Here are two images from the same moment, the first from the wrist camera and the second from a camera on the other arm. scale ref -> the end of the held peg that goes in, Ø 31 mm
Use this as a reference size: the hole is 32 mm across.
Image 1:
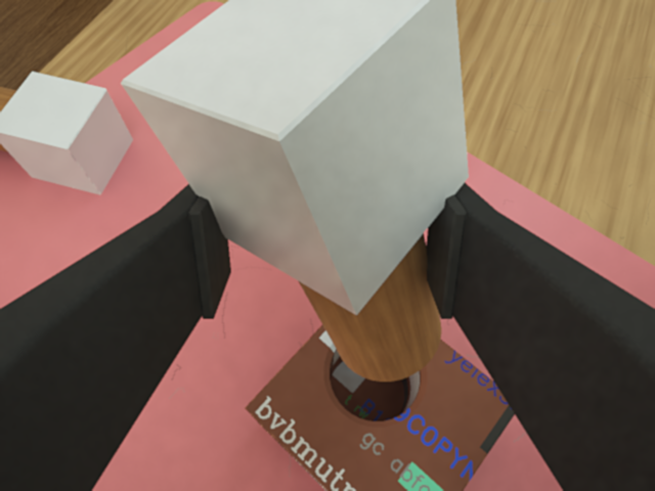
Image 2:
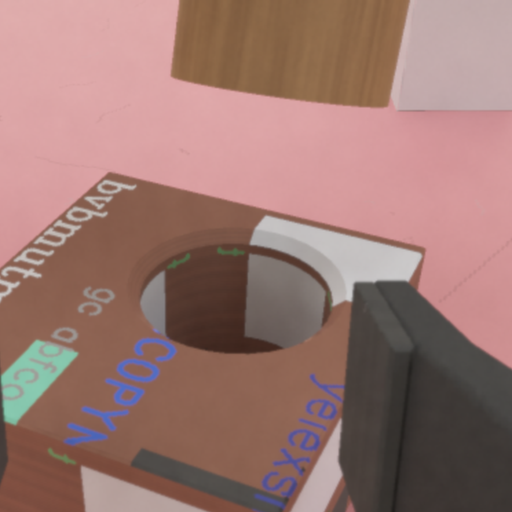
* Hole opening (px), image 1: [375, 372]
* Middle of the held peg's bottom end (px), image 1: [387, 330]
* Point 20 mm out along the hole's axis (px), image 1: [382, 358]
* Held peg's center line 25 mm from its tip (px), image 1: [369, 282]
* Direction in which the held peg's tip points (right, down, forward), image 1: [0.27, 0.61, 0.74]
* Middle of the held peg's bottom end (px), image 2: [278, 90]
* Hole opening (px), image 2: [236, 285]
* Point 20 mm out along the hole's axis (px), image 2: [241, 175]
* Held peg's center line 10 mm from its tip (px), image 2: [290, 14]
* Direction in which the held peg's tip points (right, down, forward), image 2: [-0.12, 0.91, 0.39]
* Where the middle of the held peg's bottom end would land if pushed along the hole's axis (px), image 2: [265, 281]
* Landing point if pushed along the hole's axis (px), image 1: [375, 358]
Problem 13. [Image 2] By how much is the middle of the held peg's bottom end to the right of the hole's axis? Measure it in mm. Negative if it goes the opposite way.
4.7
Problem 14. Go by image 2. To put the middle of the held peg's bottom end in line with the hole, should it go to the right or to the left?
Left
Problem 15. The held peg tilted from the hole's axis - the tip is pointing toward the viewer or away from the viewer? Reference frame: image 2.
Toward
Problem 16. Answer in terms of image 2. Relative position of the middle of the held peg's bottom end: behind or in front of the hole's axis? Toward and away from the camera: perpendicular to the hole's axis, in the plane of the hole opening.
Behind
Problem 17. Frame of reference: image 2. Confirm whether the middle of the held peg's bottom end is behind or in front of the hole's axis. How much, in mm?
1.4 mm behind
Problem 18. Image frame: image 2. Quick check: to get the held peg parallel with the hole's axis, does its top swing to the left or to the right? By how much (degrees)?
6° left
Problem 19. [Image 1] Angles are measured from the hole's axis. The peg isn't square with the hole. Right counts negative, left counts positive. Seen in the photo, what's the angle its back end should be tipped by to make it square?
-16°
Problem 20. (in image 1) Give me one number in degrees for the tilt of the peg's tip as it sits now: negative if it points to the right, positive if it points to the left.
-16°
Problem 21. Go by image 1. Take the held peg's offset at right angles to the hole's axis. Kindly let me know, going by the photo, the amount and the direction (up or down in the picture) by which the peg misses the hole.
Up, 4.9 mm
